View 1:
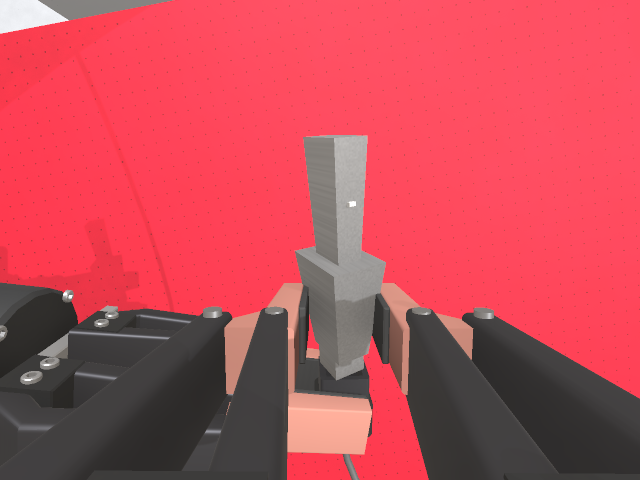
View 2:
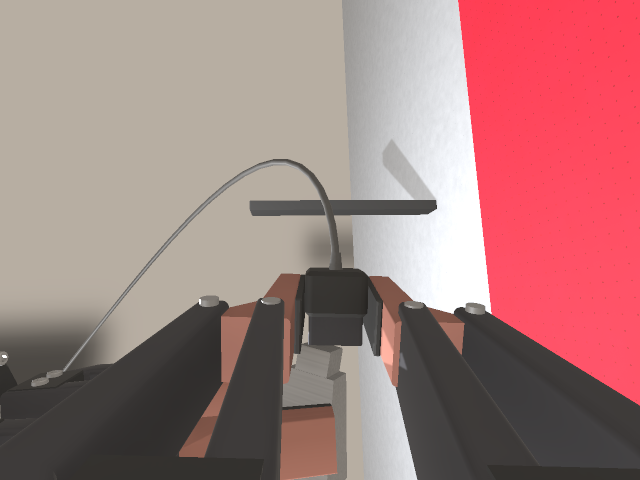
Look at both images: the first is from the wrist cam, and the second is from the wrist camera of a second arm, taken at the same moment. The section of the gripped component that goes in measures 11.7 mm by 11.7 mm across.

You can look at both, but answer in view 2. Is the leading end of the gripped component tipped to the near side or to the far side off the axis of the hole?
far side
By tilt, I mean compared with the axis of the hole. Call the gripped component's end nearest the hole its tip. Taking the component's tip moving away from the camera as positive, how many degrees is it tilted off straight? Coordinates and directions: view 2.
4°
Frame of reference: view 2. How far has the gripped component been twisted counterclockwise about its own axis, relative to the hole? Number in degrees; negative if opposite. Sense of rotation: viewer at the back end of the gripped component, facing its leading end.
+26
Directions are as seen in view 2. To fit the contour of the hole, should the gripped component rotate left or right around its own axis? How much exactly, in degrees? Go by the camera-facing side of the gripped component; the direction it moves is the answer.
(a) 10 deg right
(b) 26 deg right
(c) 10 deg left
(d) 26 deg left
b
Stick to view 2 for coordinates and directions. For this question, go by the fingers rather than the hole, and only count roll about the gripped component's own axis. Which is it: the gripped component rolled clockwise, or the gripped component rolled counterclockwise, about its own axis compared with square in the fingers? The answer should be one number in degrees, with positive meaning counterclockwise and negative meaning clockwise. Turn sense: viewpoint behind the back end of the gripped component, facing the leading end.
+29
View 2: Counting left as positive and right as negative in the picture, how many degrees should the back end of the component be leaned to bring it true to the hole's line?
-8°
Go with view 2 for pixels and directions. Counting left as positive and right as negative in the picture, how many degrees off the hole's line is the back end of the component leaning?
8°
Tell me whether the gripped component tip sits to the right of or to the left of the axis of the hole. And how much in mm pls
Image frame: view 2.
left, 4 mm
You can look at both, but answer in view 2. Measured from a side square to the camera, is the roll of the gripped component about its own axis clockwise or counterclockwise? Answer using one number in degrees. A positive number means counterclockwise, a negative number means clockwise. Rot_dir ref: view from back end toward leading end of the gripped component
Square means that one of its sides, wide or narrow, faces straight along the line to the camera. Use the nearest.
+22
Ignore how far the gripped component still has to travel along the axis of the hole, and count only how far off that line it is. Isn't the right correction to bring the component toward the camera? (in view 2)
No
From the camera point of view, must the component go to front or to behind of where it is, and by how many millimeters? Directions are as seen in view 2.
To behind, 1 mm
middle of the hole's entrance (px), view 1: [342, 366]
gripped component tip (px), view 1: [341, 366]
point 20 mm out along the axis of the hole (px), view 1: [343, 316]
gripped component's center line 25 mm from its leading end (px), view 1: [339, 305]
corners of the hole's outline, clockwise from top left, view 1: [324, 358], [357, 357], [362, 375], [326, 376]
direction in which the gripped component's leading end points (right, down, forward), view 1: [0.05, 0.95, 0.32]
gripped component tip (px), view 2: [321, 346]
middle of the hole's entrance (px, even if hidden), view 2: [333, 338]
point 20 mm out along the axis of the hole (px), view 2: [332, 395]
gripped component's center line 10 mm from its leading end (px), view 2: [316, 375]
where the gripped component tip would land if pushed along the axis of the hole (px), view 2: [321, 338]
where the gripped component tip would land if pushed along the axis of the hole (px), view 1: [341, 372]
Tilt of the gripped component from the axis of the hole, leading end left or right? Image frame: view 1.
right
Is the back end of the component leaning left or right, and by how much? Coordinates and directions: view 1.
Left, 2°
